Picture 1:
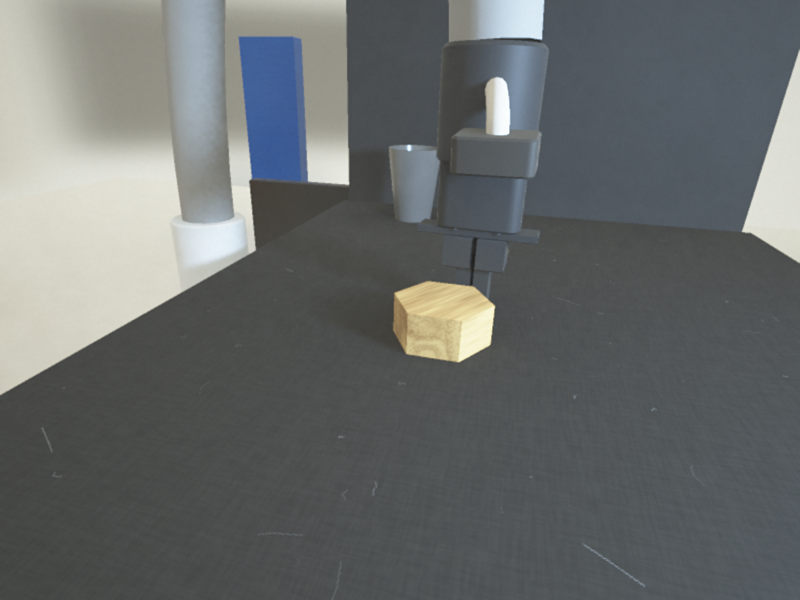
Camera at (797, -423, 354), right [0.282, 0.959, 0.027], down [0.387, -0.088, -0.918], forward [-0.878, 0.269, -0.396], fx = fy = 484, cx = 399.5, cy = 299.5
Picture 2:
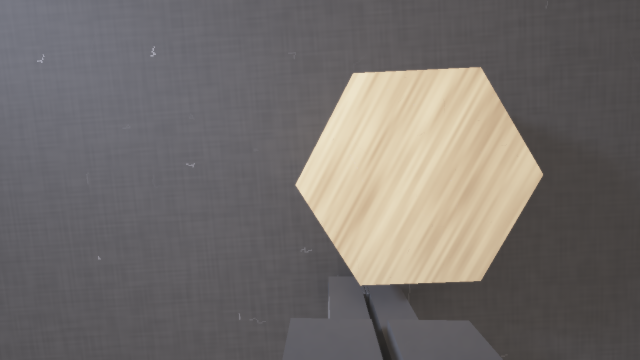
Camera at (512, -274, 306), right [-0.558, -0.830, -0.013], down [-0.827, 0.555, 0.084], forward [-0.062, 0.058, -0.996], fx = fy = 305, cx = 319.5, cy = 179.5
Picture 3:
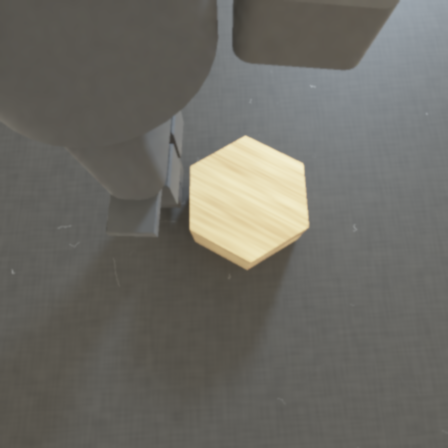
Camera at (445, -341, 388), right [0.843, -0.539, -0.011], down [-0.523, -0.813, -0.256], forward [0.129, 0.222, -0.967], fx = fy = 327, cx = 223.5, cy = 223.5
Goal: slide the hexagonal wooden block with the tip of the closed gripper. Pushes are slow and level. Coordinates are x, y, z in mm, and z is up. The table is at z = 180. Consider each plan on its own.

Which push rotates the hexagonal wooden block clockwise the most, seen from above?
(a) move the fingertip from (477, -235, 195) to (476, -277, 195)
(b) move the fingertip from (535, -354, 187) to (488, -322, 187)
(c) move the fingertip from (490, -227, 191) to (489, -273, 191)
(b)

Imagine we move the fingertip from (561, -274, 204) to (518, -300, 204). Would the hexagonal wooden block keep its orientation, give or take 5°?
No.

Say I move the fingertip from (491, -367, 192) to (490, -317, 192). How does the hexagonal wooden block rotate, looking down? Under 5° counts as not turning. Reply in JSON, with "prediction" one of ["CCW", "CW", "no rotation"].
{"prediction": "no rotation"}

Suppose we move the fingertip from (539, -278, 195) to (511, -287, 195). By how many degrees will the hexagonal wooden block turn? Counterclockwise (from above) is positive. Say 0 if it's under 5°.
0

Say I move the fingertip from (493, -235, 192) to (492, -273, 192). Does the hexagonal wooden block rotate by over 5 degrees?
No.

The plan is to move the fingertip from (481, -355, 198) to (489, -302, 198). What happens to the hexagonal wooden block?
It slides along with almost no turn.

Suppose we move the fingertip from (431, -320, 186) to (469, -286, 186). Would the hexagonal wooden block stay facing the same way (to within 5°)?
No.

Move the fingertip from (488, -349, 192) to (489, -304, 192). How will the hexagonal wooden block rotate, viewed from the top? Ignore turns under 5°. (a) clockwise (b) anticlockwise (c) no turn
c

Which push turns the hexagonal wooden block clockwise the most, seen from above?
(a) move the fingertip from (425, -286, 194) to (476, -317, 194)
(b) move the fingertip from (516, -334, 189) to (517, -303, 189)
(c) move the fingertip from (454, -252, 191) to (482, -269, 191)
(c)
